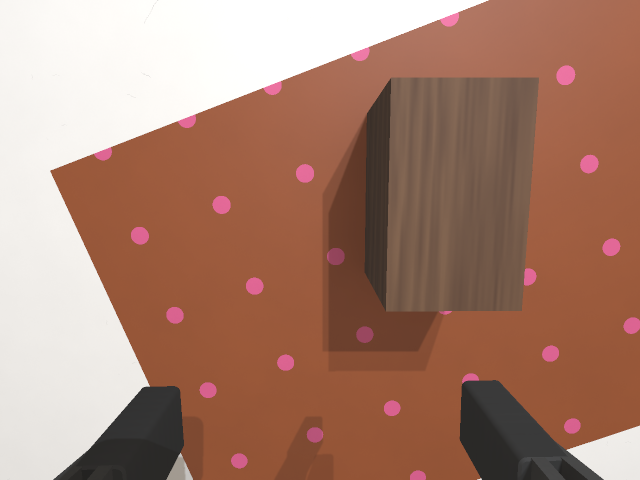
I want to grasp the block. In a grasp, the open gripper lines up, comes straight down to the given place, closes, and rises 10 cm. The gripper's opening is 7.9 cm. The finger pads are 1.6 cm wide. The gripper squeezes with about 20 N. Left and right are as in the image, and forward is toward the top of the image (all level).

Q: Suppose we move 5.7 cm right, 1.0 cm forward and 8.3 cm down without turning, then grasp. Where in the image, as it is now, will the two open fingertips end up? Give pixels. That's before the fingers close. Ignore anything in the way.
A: (355, 297) and (513, 295)

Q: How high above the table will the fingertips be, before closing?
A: 5.4 cm

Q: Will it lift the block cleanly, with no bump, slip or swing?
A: Yes
